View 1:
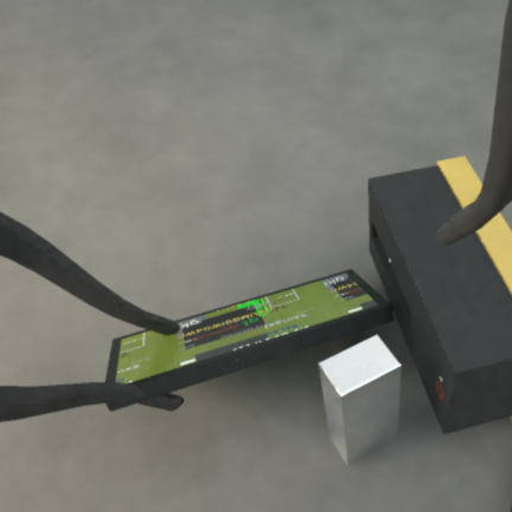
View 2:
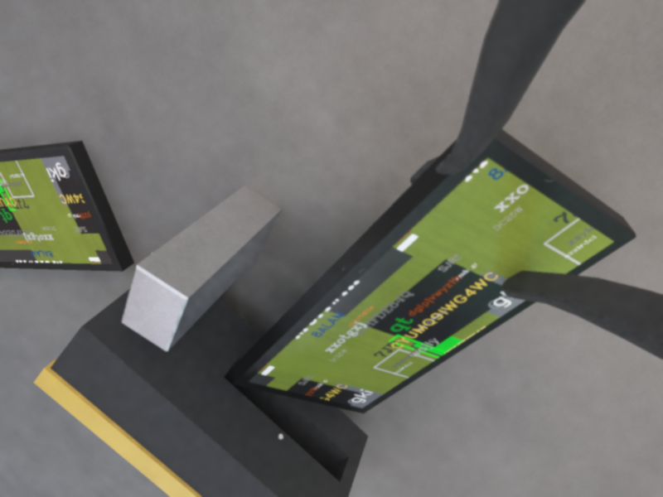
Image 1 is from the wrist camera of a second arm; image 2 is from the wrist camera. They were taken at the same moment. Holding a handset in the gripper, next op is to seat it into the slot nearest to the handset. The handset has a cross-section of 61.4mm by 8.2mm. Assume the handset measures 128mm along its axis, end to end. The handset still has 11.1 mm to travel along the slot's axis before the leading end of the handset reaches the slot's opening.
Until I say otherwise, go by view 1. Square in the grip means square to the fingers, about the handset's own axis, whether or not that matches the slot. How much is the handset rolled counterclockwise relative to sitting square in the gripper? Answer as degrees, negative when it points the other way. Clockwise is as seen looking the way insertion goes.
28
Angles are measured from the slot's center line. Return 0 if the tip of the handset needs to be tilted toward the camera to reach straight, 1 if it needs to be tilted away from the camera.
0
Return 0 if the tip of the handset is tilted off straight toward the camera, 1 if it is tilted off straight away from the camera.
1
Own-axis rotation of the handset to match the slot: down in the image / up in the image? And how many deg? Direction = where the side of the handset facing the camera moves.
down, 28 deg
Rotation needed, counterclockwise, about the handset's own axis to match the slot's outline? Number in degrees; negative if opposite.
-28
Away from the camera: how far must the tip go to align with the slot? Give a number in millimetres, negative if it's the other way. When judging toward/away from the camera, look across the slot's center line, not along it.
-1.0
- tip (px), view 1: (371, 292)
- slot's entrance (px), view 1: (390, 272)
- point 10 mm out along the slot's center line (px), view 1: (370, 277)
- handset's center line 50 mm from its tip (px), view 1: (275, 321)
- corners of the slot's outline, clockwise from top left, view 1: (371, 220), (411, 313), (410, 330), (372, 238)
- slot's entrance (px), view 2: (289, 418)
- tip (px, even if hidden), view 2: (302, 391)
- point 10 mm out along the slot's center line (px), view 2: (304, 411)
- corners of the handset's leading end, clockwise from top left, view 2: (235, 367), (359, 397), (361, 412), (234, 383)
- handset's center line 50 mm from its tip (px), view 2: (377, 331)
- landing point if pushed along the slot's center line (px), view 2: (286, 400)
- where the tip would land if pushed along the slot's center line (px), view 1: (392, 287)
